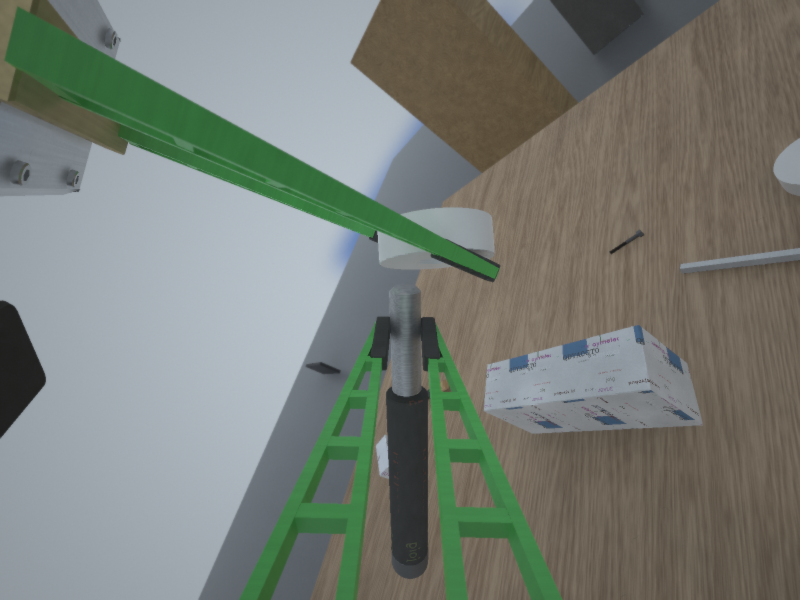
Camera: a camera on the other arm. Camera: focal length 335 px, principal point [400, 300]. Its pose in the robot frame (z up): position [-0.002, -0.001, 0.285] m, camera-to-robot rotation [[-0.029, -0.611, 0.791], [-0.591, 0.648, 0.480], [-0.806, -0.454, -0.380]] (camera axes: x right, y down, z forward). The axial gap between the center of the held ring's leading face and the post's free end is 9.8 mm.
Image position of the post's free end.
[404, 286]

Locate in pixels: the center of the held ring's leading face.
[436, 261]

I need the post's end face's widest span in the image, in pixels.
22

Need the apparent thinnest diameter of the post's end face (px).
5

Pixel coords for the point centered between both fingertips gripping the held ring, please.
[451, 261]

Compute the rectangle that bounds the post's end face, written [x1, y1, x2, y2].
[393, 283, 416, 289]

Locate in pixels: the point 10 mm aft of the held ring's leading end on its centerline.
[434, 237]

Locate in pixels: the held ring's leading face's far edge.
[434, 268]

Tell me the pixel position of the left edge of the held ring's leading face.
[380, 265]

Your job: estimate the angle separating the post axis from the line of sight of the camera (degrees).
77

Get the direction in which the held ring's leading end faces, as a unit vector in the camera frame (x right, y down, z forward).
[0.06, 1.00, -0.05]

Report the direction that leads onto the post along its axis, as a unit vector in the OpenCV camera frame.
[0.02, 0.96, 0.27]

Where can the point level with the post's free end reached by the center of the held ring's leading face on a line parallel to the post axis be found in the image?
[436, 283]

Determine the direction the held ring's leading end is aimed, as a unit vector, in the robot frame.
[-0.65, 0.59, -0.49]

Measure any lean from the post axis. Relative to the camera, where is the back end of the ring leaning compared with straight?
Away from the camera

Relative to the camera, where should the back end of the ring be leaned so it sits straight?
Toward the camera

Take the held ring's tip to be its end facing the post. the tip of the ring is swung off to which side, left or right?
right

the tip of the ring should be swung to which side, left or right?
left

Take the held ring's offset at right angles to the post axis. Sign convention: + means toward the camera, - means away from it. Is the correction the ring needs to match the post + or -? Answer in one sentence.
The correction is +.

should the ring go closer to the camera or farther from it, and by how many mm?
closer to the camera, 4.7 mm

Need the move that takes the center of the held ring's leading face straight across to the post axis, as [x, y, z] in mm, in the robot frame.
[-3.4, 7.1, 11.7]

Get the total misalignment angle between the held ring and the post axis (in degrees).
18
